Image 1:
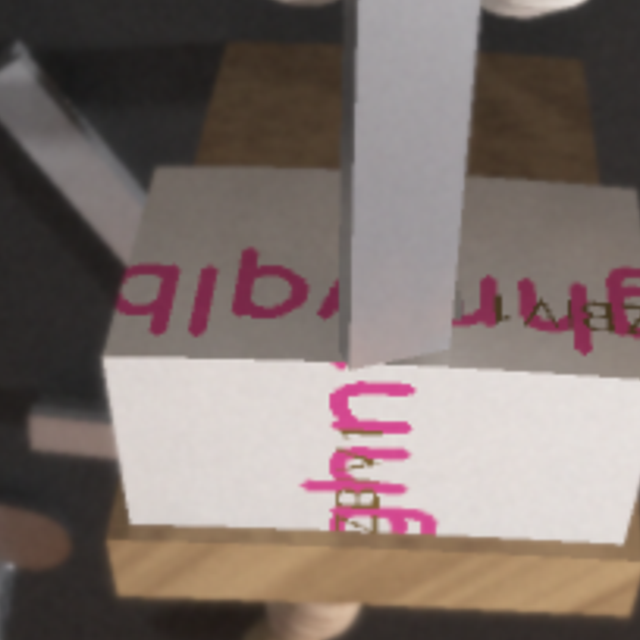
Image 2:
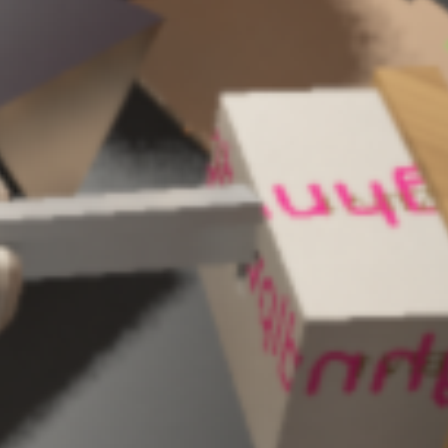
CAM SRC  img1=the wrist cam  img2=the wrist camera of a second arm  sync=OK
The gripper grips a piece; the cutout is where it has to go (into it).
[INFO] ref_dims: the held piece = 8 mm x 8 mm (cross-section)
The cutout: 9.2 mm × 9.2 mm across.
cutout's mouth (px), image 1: (405, 280)
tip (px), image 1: (381, 328)
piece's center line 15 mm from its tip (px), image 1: (388, 164)
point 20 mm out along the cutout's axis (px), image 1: (419, 68)
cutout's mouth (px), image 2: (244, 259)
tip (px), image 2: (253, 226)
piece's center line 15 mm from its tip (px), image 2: (125, 235)
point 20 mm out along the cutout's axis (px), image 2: (79, 266)
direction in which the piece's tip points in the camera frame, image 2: [1.00, -0.07, 0.02]
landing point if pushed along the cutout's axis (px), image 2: (255, 226)
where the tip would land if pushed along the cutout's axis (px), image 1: (381, 331)
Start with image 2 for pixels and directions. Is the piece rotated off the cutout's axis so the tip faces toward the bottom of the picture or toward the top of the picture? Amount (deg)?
1.9° up
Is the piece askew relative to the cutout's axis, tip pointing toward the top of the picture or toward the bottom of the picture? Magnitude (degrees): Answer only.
1.9° up
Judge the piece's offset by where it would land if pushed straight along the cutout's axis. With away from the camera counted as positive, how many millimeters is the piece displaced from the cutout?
-5.3 mm
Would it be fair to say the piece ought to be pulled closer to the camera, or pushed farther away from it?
pushed
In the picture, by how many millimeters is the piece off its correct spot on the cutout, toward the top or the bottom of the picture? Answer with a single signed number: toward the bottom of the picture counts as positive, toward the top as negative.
-3.9 mm
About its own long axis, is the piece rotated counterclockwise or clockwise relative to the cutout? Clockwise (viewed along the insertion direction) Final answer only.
counterclockwise
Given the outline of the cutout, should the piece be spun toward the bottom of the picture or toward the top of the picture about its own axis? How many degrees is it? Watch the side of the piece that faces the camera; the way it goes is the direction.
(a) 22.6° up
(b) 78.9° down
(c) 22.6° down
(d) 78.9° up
c
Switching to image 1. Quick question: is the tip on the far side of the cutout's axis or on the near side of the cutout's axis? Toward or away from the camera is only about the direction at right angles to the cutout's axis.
near side
